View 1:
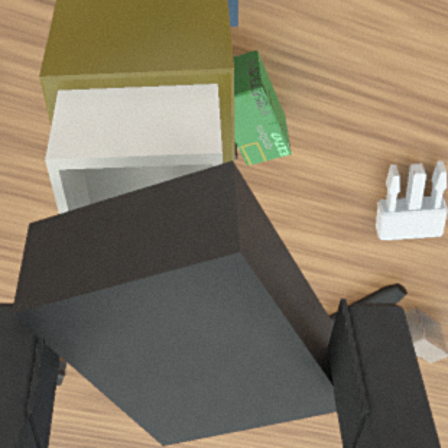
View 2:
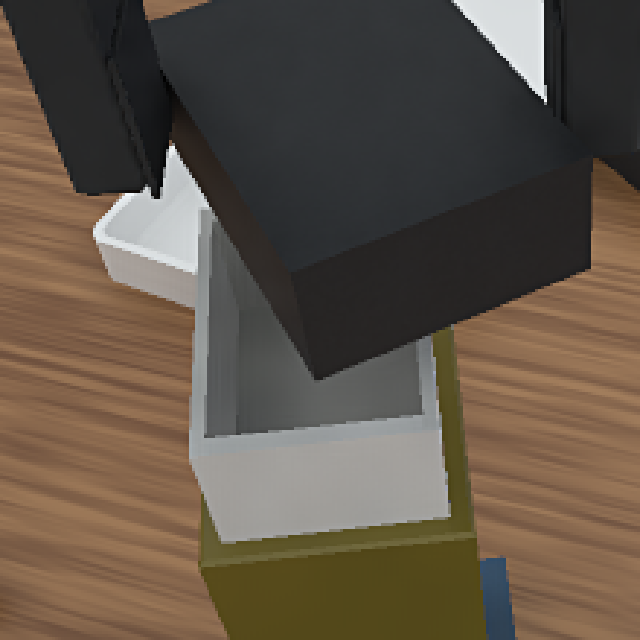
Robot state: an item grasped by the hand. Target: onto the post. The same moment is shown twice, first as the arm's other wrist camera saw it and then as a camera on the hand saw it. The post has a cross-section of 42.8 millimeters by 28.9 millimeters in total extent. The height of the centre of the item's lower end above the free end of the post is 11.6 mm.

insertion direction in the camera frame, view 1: [0.00, -0.64, 0.77]
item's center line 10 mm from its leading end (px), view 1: (194, 332)
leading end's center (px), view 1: (193, 275)
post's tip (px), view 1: (144, 236)
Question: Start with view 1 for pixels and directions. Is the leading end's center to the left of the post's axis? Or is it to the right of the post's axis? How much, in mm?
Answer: 8.5 mm right
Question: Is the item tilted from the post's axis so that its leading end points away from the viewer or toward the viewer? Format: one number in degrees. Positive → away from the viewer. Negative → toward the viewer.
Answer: 0
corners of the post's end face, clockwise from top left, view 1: (45, 159), (222, 152), (225, 298), (82, 302)
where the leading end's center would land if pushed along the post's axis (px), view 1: (191, 218)
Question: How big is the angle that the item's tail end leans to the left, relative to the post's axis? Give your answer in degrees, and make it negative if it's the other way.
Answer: 0
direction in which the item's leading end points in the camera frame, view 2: [0.06, 0.55, 0.83]
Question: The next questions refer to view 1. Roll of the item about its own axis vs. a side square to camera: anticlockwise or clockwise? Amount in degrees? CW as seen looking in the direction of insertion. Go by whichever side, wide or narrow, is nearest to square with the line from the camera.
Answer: 24 deg anticlockwise
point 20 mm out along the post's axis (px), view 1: (140, 340)
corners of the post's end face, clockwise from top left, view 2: (199, 209), (415, 185), (439, 429), (188, 457)
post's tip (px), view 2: (310, 311)
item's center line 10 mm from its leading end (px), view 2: (355, 128)
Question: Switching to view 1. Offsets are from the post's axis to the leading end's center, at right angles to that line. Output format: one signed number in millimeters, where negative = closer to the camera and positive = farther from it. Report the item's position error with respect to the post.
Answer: -5.4
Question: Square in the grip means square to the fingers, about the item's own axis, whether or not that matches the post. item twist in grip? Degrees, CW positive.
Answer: -25°
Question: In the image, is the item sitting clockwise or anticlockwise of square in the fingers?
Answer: anticlockwise
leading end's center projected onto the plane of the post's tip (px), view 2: (379, 276)
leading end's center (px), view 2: (367, 201)
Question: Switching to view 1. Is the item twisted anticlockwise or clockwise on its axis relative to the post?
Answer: anticlockwise
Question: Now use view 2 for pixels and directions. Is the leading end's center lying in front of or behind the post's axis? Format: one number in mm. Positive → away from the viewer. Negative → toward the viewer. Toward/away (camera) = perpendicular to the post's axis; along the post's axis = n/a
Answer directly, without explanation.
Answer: 3.9
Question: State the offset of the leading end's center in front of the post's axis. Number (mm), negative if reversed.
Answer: -3.9
